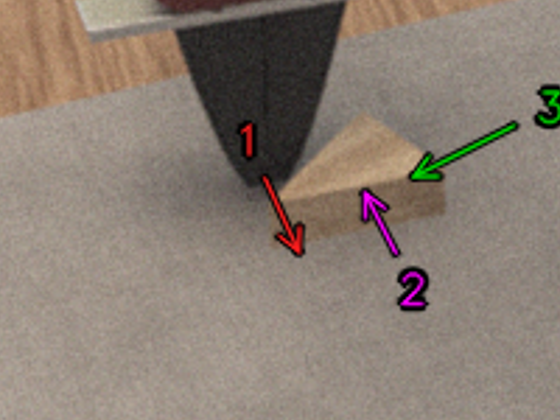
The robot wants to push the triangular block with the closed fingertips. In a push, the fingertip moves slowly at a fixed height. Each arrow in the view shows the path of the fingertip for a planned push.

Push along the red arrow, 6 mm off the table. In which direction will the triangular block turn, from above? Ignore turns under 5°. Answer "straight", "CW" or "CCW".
CCW
